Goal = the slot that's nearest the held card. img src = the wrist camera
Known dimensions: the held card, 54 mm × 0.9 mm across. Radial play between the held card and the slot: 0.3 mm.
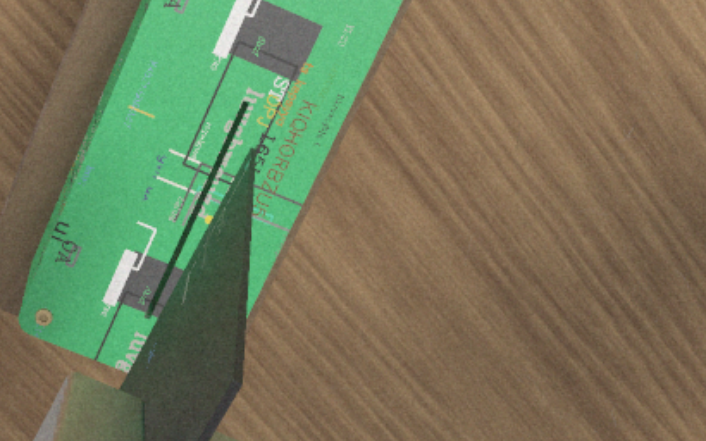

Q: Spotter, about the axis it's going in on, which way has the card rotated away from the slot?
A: Clockwise
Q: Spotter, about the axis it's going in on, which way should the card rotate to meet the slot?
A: Counterclockwise
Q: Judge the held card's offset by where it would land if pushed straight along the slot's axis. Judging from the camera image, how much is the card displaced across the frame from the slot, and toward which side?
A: 5.9 mm toward the left
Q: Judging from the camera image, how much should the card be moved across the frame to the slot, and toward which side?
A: 5.9 mm toward the right
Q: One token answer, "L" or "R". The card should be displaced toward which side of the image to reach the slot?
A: R
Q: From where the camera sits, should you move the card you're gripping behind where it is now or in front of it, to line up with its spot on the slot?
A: Behind
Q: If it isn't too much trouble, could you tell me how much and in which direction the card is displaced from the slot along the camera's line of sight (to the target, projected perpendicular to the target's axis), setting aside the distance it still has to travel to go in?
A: 7.8 mm toward the camera
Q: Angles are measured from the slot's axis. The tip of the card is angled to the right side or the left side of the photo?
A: It is angled to the right side.
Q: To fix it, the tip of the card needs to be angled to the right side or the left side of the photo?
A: It needs to be angled to the left side.
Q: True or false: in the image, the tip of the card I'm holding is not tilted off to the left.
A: True
